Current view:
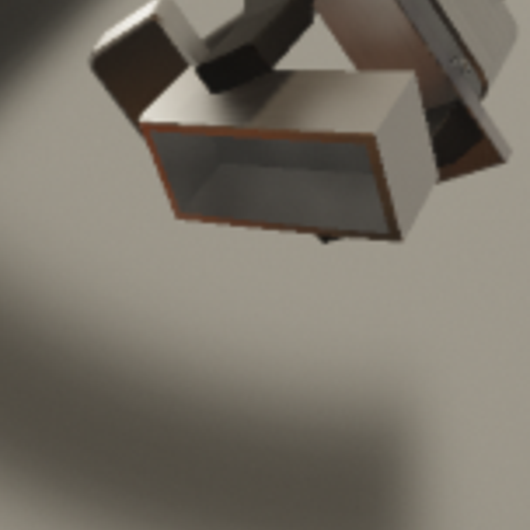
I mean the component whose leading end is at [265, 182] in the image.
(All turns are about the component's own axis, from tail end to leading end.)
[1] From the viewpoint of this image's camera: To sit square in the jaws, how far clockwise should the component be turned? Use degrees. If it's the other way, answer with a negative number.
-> -22.5

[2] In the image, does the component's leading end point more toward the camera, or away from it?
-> toward

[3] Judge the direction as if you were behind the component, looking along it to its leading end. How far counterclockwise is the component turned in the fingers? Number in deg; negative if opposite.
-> 22.5
